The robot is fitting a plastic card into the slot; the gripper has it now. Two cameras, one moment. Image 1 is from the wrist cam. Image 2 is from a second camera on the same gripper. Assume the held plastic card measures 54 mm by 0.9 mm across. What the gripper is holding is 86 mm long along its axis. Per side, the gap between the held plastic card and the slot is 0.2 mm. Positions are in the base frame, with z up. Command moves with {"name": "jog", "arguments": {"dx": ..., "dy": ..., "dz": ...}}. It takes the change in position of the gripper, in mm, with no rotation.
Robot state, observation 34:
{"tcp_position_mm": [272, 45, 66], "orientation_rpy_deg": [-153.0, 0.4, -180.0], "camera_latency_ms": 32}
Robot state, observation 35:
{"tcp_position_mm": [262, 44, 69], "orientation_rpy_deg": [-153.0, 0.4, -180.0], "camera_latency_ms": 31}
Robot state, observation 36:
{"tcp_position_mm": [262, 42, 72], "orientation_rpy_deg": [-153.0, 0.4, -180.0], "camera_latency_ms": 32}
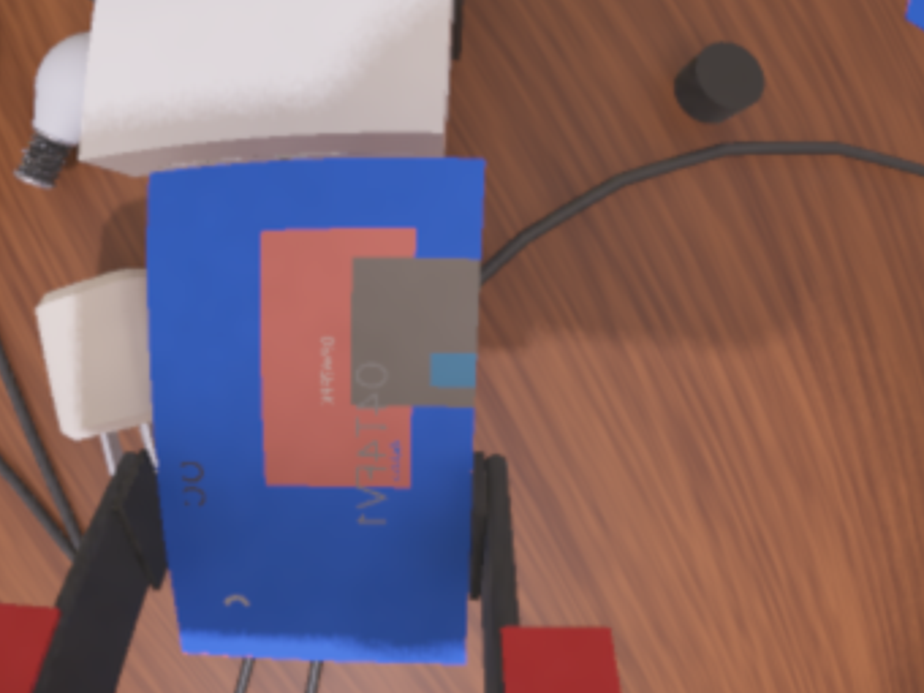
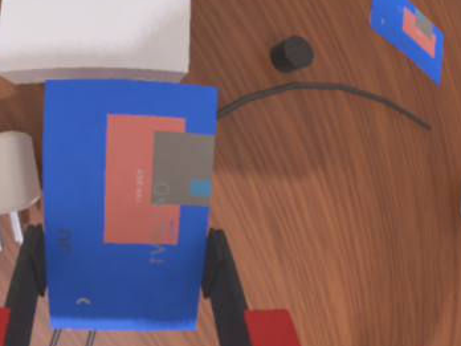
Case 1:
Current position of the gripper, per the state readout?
[262, 42, 72]

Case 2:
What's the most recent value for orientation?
[-153.0, 0.4, -180.0]

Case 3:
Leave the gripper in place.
{"name": "jog", "arguments": {"dx": 0, "dy": 0, "dz": 0}}

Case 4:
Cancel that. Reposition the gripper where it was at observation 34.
{"name": "jog", "arguments": {"dx": 10, "dy": 3, "dz": -6}}
